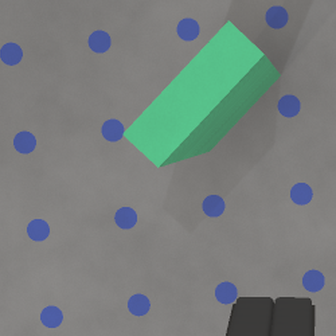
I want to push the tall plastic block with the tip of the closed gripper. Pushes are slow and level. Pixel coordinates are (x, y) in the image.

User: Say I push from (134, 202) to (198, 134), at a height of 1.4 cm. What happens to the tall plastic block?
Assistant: It slides along with almost no turn.
